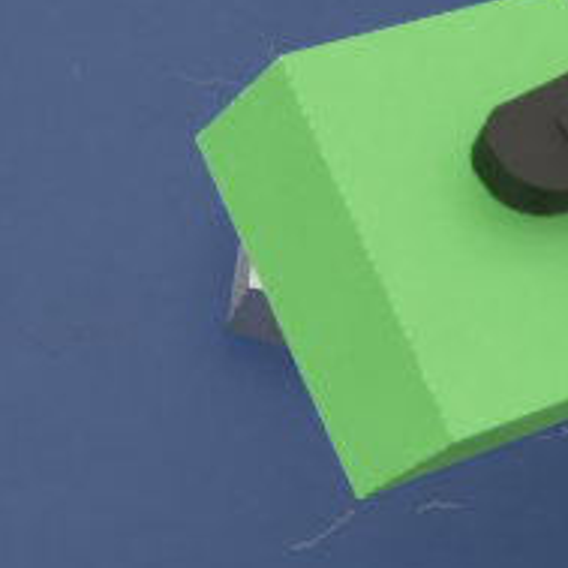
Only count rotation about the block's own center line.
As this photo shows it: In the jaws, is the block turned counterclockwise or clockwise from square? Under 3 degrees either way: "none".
Clockwise
